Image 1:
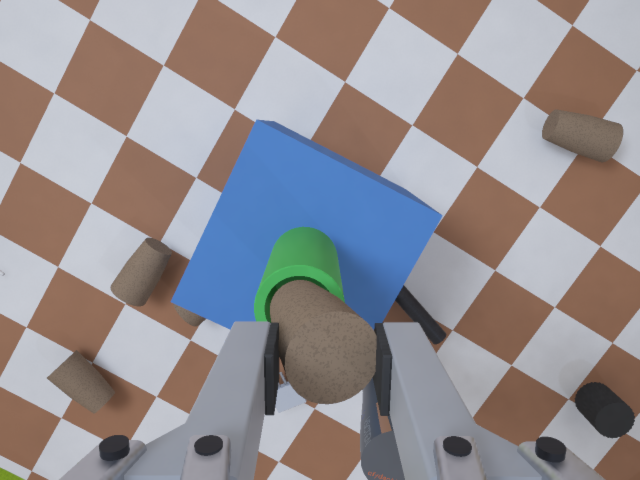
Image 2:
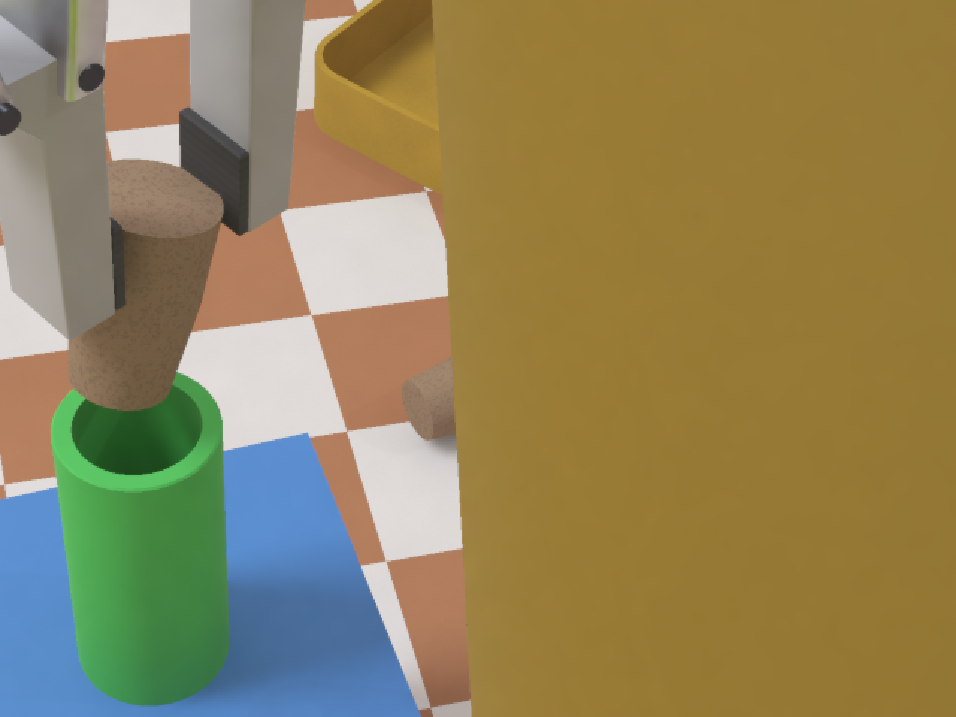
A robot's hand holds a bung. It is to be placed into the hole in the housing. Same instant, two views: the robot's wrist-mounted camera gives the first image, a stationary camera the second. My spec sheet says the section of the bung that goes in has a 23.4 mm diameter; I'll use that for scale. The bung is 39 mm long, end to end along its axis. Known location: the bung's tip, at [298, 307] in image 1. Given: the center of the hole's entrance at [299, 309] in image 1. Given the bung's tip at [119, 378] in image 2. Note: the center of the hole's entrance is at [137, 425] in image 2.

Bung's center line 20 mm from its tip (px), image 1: [314, 330]
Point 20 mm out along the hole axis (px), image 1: [297, 332]
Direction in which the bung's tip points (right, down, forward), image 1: [-0.26, -0.20, 0.94]
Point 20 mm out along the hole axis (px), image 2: [131, 350]
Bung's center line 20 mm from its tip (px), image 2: [135, 288]
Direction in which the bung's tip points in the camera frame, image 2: [-0.24, 0.80, 0.55]
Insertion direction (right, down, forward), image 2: [-0.07, 0.69, 0.72]
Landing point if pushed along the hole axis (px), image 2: [122, 414]
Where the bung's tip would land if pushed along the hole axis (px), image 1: [299, 298]
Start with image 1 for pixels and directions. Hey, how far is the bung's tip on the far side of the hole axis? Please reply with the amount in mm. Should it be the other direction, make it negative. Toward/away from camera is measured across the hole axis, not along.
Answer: -4.0
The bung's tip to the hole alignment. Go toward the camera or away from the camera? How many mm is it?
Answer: 4.0 mm away
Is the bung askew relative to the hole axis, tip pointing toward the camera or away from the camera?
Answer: Away
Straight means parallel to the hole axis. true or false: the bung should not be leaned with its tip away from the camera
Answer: true
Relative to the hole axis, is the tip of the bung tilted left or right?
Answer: Left
